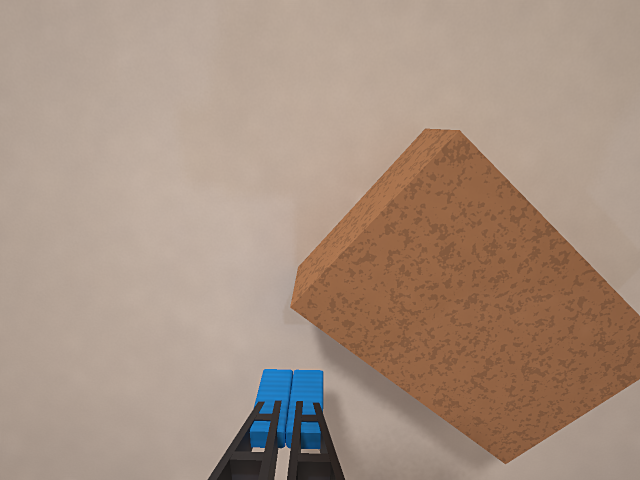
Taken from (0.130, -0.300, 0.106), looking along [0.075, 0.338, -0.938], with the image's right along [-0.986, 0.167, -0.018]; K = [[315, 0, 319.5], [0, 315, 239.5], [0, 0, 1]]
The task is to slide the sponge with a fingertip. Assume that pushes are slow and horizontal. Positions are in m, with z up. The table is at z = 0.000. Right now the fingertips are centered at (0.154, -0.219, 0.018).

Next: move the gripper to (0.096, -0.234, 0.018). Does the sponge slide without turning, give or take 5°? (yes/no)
yes

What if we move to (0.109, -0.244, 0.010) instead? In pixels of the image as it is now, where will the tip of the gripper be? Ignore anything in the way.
(413, 286)
